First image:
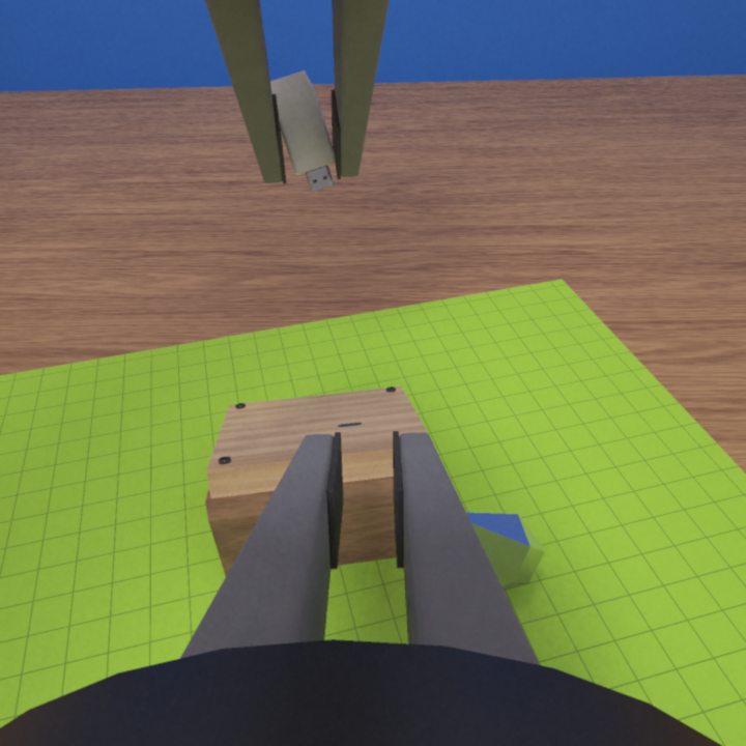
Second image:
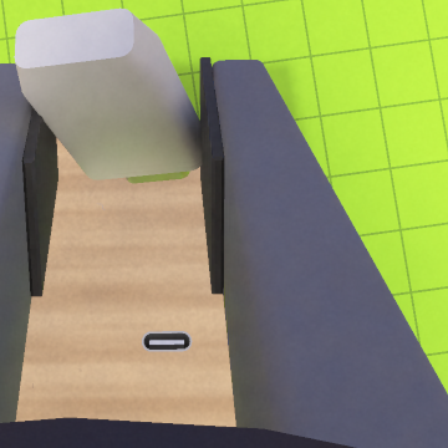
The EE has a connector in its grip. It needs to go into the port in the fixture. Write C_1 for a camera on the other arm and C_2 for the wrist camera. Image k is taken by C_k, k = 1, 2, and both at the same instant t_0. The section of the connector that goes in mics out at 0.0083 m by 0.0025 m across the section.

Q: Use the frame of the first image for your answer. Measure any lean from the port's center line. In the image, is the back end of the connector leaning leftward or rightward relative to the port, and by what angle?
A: Leftward, 12.8°
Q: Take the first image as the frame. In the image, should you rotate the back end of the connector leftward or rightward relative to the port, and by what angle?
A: Rightward, 12.8°
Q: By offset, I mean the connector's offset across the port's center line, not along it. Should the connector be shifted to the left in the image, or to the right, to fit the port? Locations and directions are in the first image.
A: It should be shifted to the right.
